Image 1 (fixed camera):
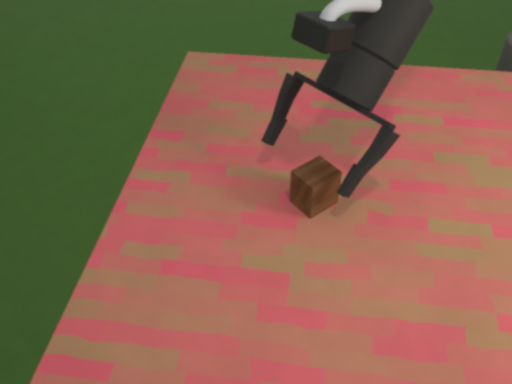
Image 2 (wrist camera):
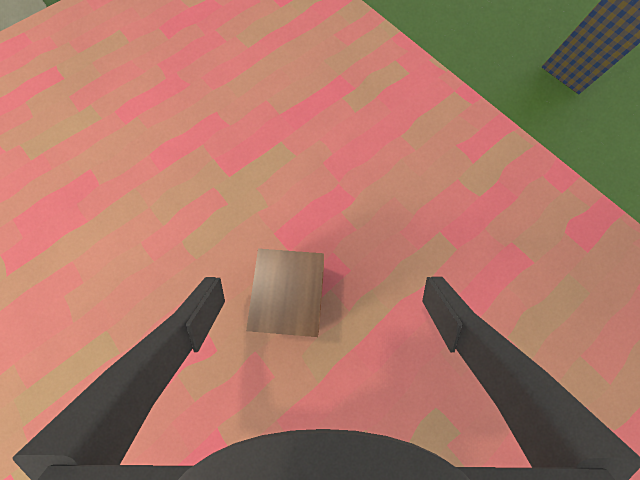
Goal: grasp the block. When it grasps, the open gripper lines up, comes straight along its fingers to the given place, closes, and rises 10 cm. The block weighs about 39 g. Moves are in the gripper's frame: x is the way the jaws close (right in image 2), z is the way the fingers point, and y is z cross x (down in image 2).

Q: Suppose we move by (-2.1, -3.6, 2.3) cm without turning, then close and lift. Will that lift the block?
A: No.
